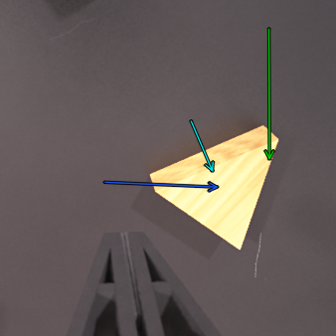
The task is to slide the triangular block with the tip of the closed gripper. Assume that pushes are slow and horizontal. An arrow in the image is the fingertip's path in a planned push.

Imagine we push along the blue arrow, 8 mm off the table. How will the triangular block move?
It slides along with almost no turn.
